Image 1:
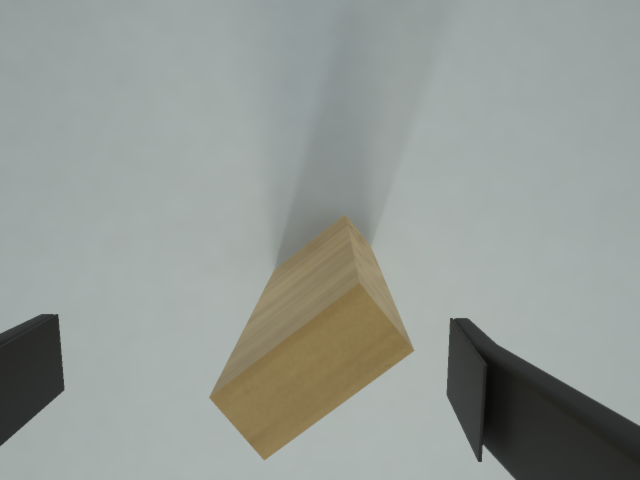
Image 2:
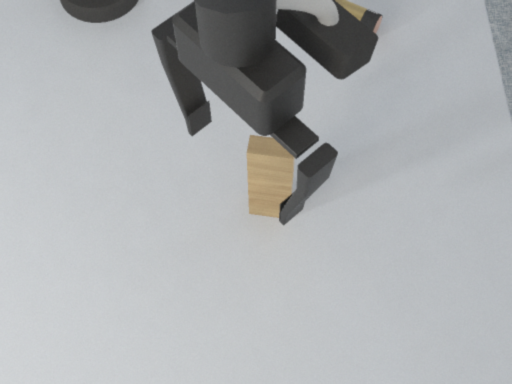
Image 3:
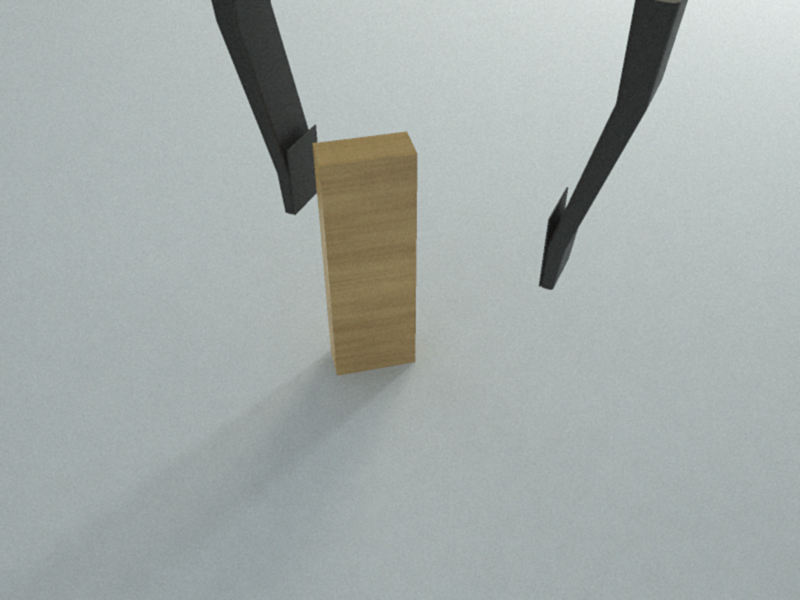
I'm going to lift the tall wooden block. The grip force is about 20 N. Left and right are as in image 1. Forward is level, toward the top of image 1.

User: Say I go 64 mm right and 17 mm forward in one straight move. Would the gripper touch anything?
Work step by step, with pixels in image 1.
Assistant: Path of the gripper's tip: (253, 354) to (486, 297)
Height above the table: 68 mm to 68 mm
After 55 mm, a finger hits the tall wooden block at (222, 371).
Answer: Yes
